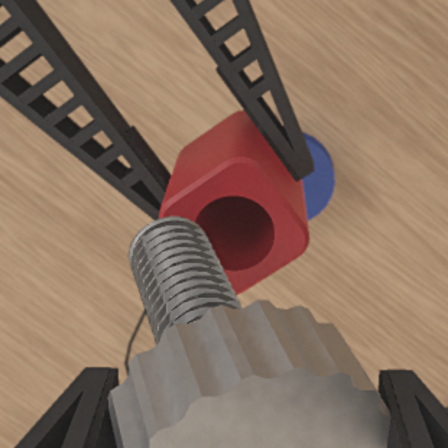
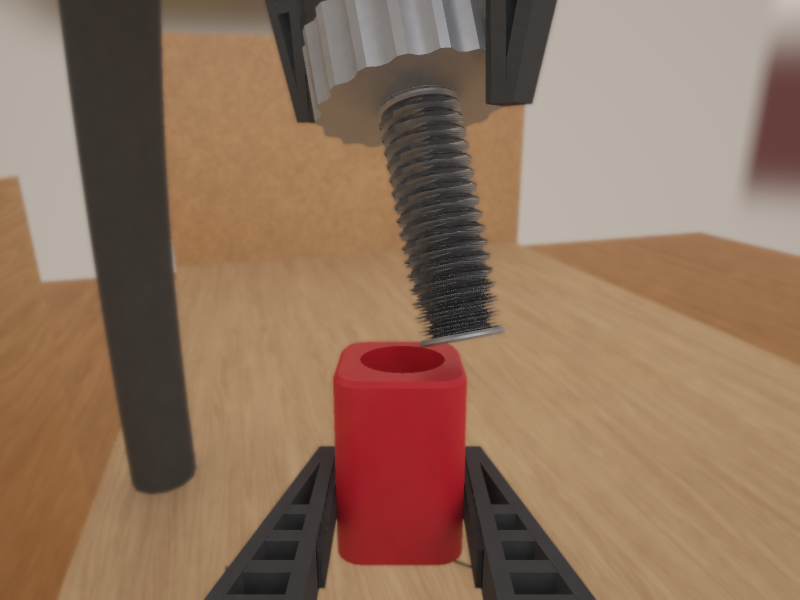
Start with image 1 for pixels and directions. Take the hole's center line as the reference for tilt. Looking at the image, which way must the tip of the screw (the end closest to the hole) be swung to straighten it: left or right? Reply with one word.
right
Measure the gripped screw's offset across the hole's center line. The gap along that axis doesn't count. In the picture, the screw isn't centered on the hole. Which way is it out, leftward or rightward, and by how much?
Leftward, 15.0 mm
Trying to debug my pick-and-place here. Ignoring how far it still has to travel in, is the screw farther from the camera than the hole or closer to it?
Farther
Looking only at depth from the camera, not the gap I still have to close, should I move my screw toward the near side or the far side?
Toward the near side.
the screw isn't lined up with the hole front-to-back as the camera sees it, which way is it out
back, away from the camera
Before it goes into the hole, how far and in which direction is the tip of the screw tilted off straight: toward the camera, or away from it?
5° toward the camera
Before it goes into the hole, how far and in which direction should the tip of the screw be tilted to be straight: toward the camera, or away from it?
5° away from the camera
